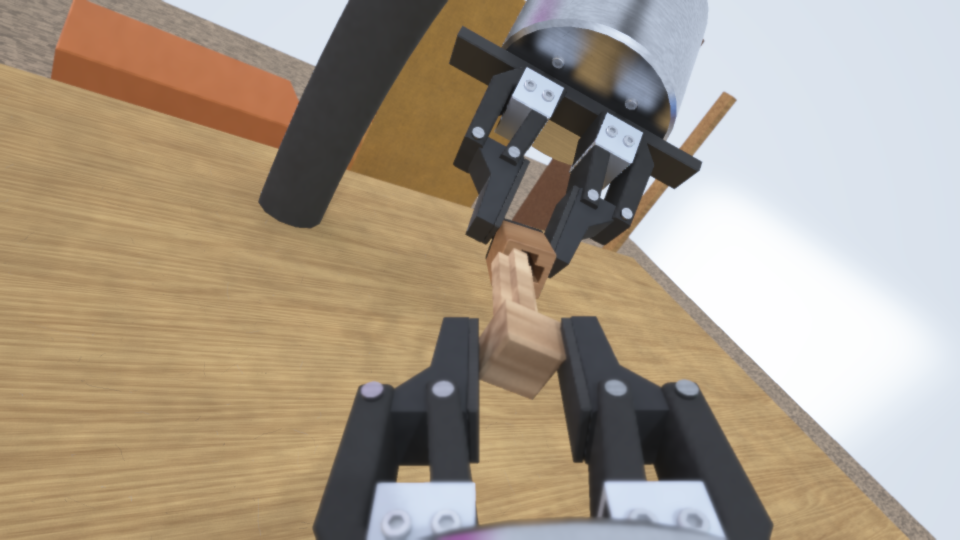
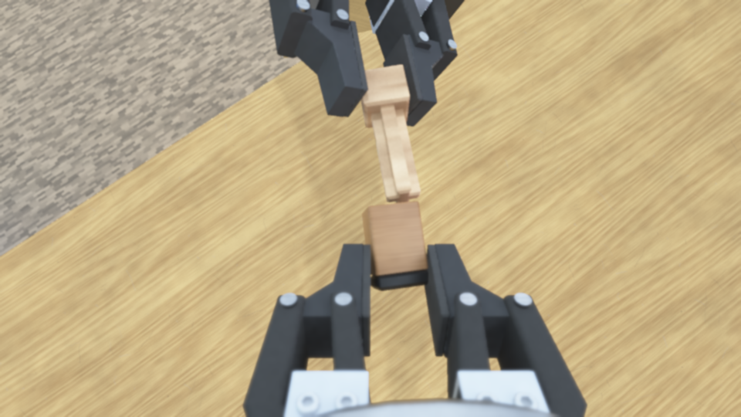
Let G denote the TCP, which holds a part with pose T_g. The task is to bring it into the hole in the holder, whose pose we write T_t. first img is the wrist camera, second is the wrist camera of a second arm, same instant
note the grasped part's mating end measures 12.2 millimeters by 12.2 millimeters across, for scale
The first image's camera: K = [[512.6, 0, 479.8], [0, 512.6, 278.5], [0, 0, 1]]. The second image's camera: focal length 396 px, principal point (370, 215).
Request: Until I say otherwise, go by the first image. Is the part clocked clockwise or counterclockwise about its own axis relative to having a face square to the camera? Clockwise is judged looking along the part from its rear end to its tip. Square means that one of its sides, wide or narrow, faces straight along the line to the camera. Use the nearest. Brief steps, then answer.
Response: Across its tip, its midline runs from (497, 257) to (524, 269)
Square to the camera, that would run from (495, 265) to (526, 262)
So it's rolled about 34° clockwise
Answer: clockwise

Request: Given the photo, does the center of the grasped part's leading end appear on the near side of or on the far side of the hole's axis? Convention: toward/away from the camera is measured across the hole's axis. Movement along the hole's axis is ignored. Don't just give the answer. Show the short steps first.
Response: The first image: tip at (511, 263), hole at (523, 270)
The second image: tip at (403, 198), hole at (388, 207)
Let g be the gap along the axis, d the offset away from the first image's camera, and s the offset to the right in the first image
s ≈ -3.2 mm
In the first image it looks -3.6 mm out along the axis: 0.39 g + 0.92 d + 0.02 s = -3.6
In the second image it looks 2.3 mm out along the axis: 0.99 g - 0.08 d + 0.1 s = 2.3
Solving: g = 2.3 mm, d = -4.8 mm
Answer: near side

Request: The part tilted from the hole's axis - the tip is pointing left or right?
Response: right

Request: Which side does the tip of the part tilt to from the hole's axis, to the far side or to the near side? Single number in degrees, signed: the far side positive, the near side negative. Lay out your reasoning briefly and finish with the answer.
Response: If it were straight, the part would be seen about 22° from end-on
It's seen about 32° from end-on
Its rear end leans 32 - 22 = 10° to the far side, so its tip points to the near side
Answer: -10

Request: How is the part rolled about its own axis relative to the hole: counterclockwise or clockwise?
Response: clockwise

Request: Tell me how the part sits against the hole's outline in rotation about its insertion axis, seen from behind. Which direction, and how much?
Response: Clockwise, 8 degrees

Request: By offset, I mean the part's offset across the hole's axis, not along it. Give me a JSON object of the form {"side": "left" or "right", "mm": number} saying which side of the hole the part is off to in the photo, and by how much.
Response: {"side": "left", "mm": 3.2}

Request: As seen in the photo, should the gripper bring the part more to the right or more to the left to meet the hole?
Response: It should bring it more to the right.

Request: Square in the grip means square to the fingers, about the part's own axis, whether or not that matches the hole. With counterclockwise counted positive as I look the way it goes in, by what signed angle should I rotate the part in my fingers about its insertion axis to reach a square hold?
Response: 28°

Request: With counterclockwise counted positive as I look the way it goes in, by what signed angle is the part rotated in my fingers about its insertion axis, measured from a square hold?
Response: -28°
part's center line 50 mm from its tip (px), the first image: (520, 368)
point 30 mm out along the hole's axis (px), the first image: (537, 308)
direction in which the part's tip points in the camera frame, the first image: [0.00, -0.55, 0.83]
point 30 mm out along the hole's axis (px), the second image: (378, 127)
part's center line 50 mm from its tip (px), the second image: (380, 82)
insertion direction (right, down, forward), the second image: [0.13, 0.99, -0.12]
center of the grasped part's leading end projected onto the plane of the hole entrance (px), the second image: (404, 204)
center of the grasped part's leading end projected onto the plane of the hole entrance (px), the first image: (510, 261)
